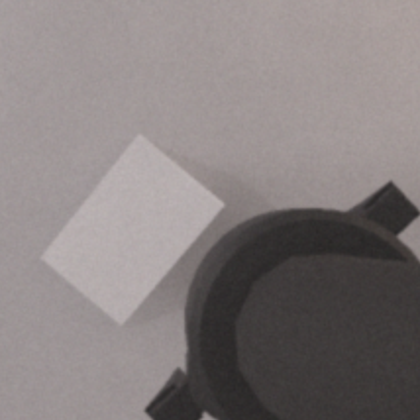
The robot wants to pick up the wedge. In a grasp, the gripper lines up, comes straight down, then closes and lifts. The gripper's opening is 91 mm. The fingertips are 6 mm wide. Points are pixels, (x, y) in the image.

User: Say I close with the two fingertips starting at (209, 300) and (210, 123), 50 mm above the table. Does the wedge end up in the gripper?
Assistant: No.
